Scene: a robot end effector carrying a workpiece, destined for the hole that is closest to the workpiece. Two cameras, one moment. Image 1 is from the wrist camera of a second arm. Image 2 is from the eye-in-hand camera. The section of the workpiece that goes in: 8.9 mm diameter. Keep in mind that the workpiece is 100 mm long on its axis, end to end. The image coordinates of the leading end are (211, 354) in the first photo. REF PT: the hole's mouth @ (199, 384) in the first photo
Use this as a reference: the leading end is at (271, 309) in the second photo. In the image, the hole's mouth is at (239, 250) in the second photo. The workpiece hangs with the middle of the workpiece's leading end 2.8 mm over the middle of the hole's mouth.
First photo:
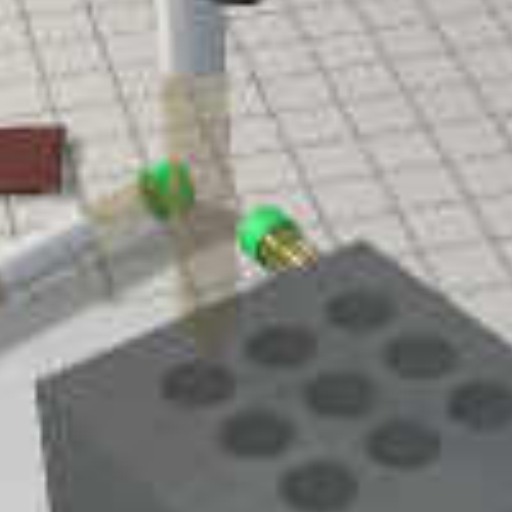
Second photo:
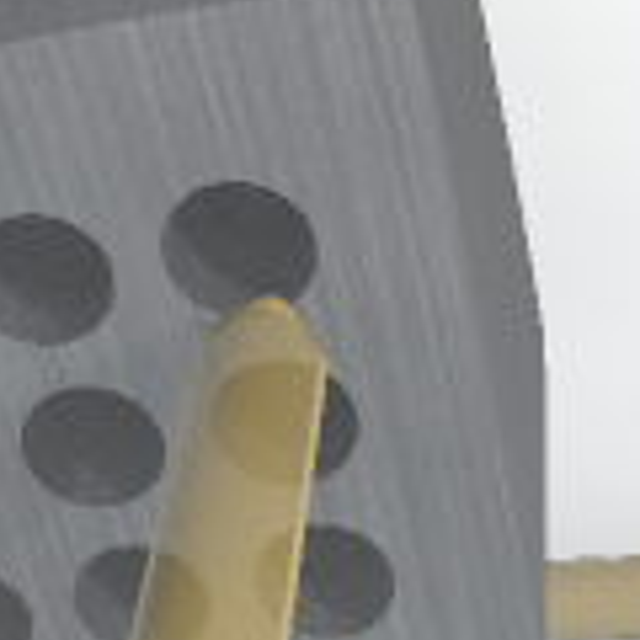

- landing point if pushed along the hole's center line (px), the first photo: (212, 369)
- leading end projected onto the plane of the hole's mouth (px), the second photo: (275, 290)
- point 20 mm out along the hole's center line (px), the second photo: (207, 395)
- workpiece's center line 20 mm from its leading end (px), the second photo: (243, 461)
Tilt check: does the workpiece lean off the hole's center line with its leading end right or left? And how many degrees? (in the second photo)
0 degrees
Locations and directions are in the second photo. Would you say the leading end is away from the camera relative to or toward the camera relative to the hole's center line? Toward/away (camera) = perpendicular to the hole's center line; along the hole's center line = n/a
away
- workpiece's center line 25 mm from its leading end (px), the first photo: (203, 213)
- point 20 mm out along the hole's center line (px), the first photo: (192, 272)
